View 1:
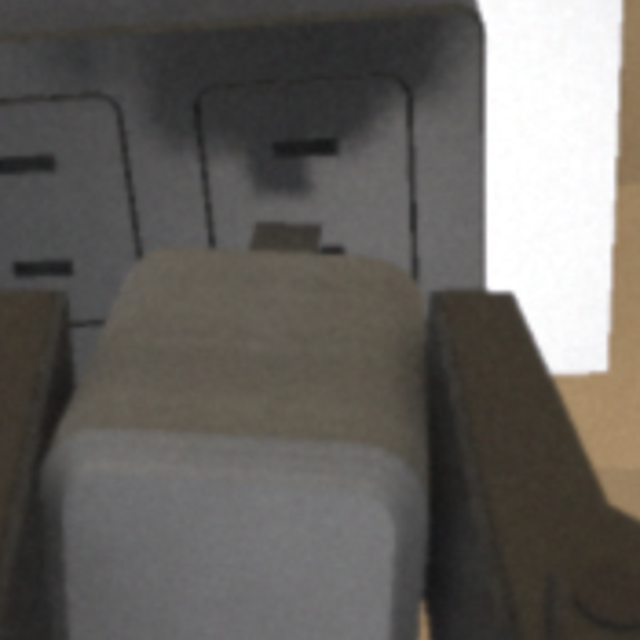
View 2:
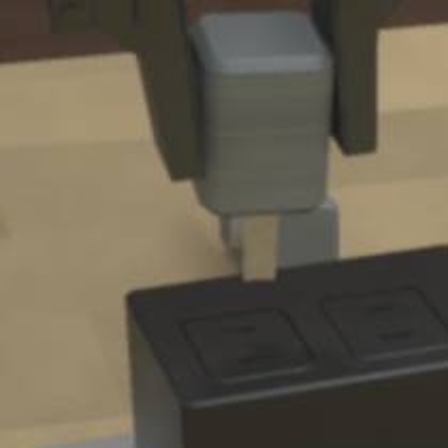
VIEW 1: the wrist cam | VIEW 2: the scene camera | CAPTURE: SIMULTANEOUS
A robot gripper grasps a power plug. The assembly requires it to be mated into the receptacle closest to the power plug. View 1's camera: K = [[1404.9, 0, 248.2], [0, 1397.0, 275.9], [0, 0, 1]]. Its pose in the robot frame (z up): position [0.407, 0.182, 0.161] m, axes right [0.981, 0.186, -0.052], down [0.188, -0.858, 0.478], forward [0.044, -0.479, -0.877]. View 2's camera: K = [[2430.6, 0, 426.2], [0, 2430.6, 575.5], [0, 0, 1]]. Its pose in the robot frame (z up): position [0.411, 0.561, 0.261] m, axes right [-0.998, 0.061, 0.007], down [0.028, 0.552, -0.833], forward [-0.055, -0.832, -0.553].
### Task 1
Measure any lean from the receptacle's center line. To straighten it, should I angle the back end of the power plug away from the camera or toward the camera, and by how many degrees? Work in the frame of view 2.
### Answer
Away from the camera, 3 degrees
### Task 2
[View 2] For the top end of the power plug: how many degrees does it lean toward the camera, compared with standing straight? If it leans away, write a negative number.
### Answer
+3°
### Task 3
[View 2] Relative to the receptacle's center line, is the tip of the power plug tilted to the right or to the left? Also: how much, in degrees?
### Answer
Left, 4°
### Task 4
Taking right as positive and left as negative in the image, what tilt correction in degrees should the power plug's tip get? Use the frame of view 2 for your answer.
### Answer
4°
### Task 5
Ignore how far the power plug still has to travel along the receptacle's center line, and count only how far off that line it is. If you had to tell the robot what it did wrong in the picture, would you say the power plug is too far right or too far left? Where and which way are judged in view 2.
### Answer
I'd say it's too far right.
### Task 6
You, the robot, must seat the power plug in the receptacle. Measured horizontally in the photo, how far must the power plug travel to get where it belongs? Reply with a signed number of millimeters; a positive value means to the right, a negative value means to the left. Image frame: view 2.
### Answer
-1.6 mm
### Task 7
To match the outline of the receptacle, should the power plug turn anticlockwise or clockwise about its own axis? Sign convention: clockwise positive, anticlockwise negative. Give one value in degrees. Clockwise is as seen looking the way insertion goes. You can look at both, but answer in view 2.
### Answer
-5
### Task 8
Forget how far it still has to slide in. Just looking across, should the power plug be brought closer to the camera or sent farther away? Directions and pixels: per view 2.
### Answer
closer
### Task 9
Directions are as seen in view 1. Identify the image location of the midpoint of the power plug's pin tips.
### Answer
(288, 289)
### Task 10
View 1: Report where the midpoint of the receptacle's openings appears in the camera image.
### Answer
(309, 202)
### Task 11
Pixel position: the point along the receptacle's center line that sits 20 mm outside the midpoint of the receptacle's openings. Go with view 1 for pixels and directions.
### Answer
(306, 293)
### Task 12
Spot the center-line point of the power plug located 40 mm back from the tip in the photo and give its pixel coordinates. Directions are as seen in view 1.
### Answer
(242, 526)
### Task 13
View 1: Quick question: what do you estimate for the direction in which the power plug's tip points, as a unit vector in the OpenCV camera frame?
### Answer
[0.11, -0.41, 0.90]
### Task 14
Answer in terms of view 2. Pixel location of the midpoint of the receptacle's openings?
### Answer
(247, 344)
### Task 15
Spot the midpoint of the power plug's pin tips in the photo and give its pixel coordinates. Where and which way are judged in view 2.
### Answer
(252, 263)
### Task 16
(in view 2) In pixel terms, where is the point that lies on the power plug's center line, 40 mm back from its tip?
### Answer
(259, 80)
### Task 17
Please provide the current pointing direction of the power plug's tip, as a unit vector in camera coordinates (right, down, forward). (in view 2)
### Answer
[-0.08, 0.80, 0.60]
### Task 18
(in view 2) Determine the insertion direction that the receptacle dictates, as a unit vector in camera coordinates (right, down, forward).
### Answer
[-0.01, 0.83, 0.55]
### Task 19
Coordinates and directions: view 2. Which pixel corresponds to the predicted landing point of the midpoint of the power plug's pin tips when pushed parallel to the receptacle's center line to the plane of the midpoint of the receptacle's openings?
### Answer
(255, 341)
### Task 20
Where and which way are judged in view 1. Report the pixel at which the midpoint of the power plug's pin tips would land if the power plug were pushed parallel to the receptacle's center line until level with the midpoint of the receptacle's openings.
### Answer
(292, 209)
